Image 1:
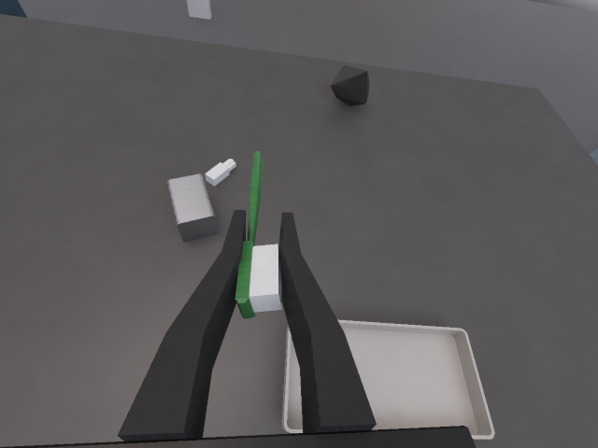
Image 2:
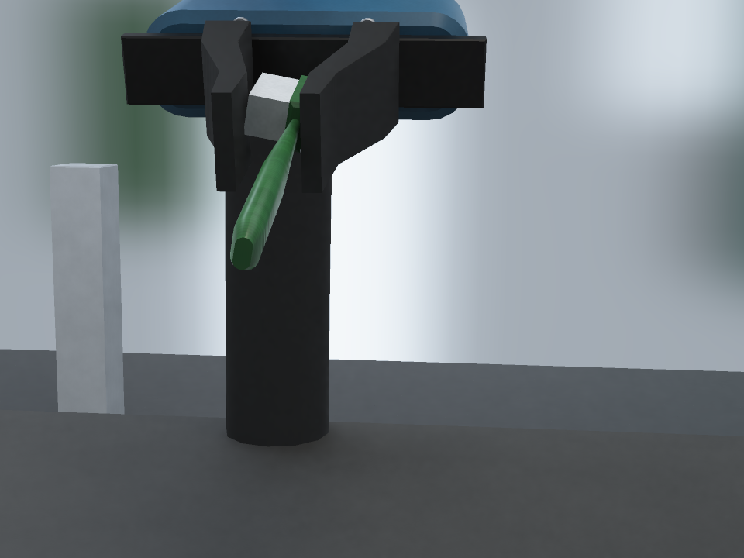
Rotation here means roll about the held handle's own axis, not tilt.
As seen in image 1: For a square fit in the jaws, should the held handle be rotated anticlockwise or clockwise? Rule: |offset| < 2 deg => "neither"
clockwise
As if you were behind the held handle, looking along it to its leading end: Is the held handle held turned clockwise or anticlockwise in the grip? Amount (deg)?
anticlockwise, 10.8 deg
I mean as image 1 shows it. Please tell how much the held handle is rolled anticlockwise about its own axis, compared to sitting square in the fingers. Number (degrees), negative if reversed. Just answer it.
10.8
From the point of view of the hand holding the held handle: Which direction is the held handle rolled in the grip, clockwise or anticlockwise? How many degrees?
anticlockwise, 10.8 deg
